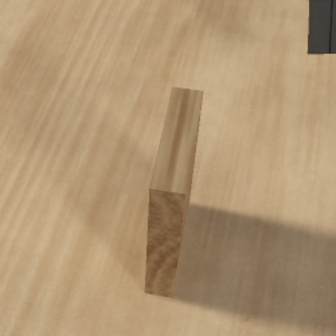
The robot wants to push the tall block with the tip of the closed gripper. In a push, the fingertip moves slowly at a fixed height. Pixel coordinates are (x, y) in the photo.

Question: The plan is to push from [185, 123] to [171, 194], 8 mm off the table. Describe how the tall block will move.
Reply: It slides along with almost no turn.
